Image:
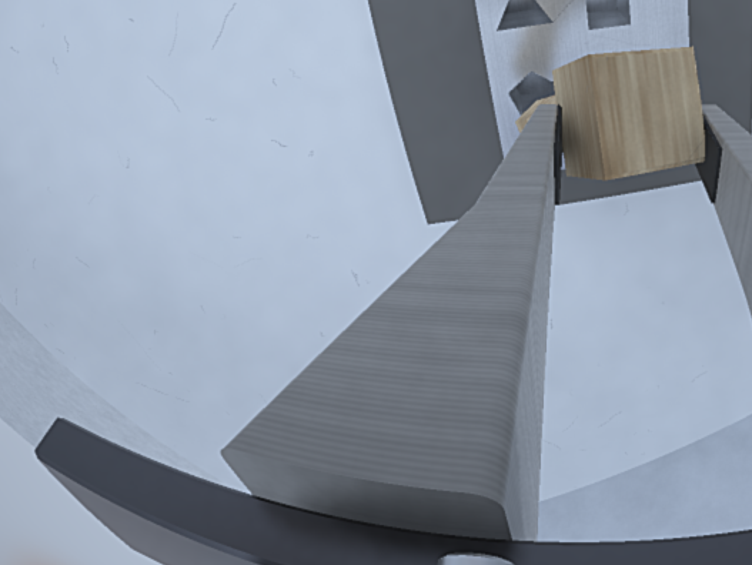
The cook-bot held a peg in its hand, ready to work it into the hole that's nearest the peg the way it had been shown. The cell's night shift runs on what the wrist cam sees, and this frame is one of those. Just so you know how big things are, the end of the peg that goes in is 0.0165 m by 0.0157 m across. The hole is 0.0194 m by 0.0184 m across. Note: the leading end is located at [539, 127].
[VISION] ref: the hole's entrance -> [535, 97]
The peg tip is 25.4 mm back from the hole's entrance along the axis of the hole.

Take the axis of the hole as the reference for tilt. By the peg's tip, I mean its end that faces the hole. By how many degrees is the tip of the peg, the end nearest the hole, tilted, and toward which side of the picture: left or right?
17° to the left
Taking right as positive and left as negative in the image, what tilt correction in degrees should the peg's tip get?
17°
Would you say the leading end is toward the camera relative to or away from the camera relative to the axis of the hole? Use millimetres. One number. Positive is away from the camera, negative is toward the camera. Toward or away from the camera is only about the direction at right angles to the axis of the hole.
-0.1
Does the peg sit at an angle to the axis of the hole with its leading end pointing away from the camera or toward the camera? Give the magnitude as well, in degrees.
away, 26 degrees
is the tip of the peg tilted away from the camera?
yes
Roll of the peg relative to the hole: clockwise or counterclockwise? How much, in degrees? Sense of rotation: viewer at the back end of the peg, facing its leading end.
clockwise, 5 degrees
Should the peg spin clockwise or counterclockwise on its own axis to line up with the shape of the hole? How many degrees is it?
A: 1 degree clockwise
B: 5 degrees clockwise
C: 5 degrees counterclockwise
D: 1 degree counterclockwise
C
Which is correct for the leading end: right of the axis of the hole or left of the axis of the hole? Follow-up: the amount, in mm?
left, 0.1 mm
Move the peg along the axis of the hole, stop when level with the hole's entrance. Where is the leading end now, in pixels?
[535, 97]
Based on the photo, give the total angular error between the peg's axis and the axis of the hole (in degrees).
31 degrees
